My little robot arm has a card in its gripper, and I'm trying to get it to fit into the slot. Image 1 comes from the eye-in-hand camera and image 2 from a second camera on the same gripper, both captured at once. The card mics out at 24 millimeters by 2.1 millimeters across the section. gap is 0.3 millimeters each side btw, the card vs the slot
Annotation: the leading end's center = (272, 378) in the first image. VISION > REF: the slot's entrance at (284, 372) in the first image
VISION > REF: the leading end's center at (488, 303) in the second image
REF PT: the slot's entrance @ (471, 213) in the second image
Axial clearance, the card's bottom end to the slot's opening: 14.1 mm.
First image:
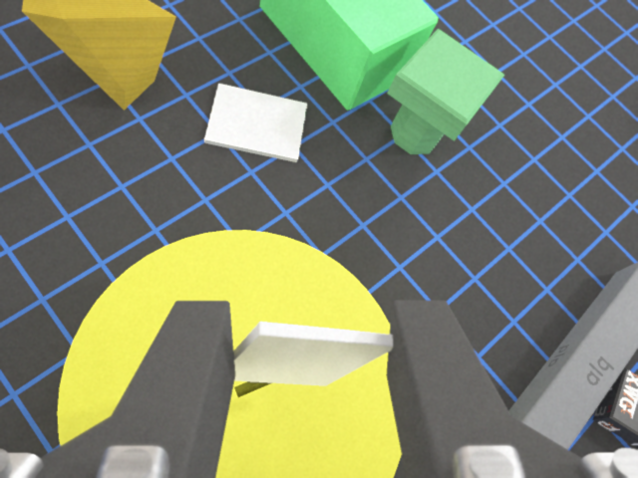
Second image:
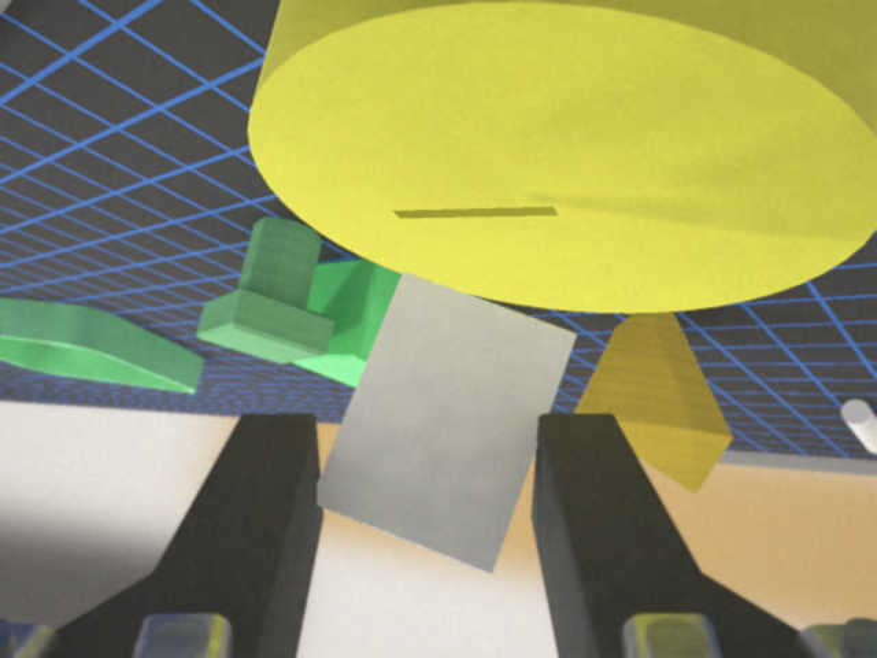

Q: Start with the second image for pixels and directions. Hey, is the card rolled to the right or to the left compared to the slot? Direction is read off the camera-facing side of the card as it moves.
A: Right

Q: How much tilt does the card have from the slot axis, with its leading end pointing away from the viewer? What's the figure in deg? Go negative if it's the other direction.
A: -4

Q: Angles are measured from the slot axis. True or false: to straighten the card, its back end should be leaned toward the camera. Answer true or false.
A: true

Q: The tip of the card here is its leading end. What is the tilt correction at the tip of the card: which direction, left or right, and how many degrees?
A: Left, 11°

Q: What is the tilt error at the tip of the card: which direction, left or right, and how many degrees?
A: Right, 11°

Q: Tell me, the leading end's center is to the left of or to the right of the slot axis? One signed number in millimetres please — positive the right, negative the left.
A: 4.4

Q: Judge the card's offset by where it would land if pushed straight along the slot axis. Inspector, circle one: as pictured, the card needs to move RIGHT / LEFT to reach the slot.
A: Left

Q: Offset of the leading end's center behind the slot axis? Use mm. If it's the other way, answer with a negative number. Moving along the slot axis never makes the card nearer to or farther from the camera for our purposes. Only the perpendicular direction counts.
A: -3.7

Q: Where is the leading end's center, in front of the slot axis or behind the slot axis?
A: In front
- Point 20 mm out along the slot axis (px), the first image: (297, 355)
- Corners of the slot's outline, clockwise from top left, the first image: (233, 387), (327, 347), (332, 357), (238, 398)
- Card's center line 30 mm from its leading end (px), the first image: (327, 338)
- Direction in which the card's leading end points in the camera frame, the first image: [-0.36, 0.43, 0.83]
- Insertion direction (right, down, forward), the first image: [-0.18, 0.38, 0.91]
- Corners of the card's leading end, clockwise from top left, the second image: (403, 270), (577, 333), (574, 336), (404, 274)
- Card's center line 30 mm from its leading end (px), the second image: (405, 522)
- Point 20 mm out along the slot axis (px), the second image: (447, 347)
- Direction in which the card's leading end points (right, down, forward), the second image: [0.36, -0.92, 0.18]
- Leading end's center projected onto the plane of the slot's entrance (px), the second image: (505, 206)
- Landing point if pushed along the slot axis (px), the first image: (265, 387)

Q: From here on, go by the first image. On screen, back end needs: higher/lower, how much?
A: Lower, 4°

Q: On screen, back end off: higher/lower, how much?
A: Higher, 4°
